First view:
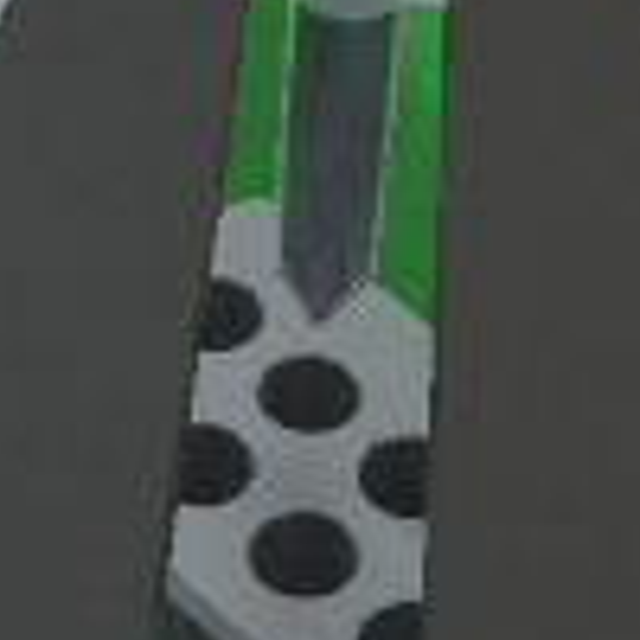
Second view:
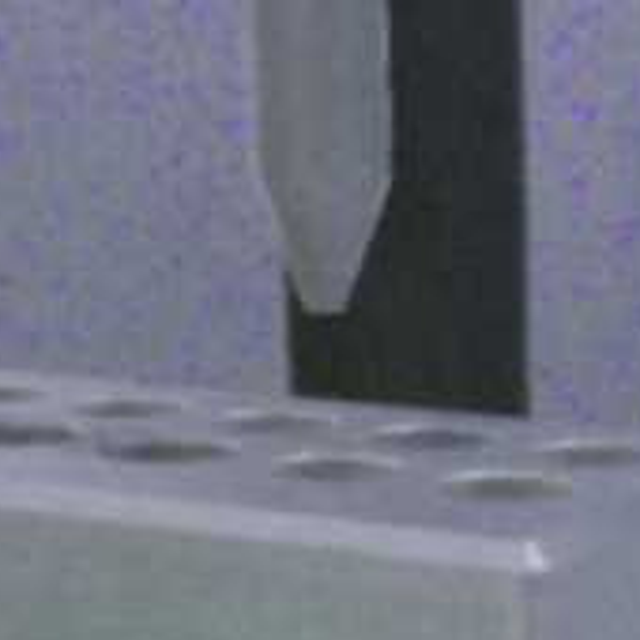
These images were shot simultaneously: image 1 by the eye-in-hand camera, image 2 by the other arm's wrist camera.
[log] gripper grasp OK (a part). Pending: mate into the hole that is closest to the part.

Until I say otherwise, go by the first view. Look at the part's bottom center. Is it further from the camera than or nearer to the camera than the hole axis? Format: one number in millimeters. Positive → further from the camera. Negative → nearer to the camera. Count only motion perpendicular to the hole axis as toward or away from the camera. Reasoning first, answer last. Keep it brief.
The first view: bottom at (319, 317), hole at (309, 392)
The second view: bottom at (324, 311), hole at (330, 466)
Let g be the gap along the axis, d the offset away from the first view's camera, and s the offset to the right in the first view
s ≈ 0.4 mm
In the first view it looks 8.7 mm out along the axis: 0.65 g + 0.76 d = 8.7
In the second view it looks 12.3 mm out along the axis: 0.98 g - 0.18 d - 0.03 s = 12.3
Solving: g = 12.7 mm, d = 0.6 mm
=> 0.6
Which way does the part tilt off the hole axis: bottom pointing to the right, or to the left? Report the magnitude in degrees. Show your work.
Bottom at (319, 317)
30 mm back along its center line: (335, 137)
If it were straight, that would be at (336, 124)
The difference has a component of 0.0 px to the right
At about 9.73 px/mm, that's 0.0 / 9.73 = 0.0 mm
Its tail end leans asin(0.0 / 30) = 0° that way
=> 0 degrees
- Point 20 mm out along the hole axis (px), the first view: (319, 277)
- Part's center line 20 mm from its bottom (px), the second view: (315, 45)
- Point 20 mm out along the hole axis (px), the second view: (325, 215)
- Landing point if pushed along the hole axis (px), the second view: (327, 468)
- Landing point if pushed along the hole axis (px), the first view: (312, 388)
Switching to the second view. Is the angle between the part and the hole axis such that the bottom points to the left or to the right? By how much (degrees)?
Right, 1 degree
